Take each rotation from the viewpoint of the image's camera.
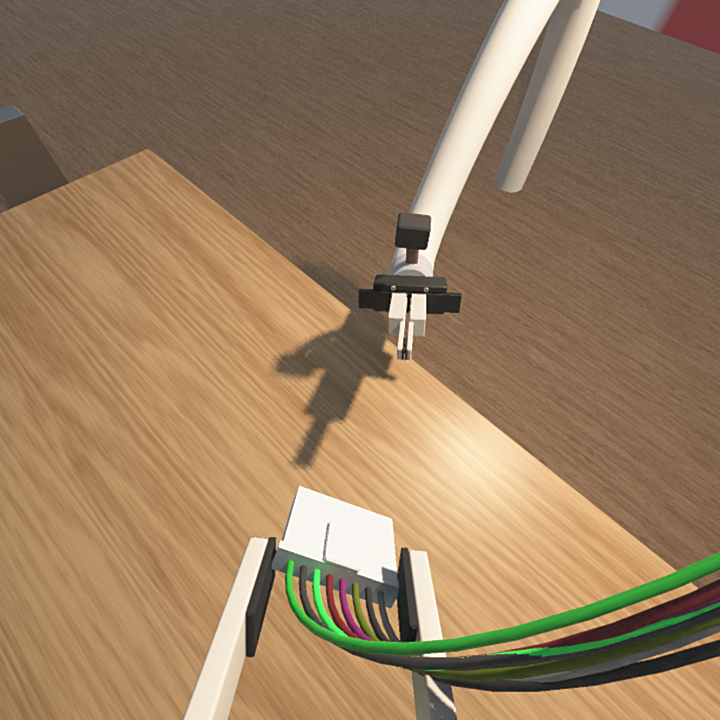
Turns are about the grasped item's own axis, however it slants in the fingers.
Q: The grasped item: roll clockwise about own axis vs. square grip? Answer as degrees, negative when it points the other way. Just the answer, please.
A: 17
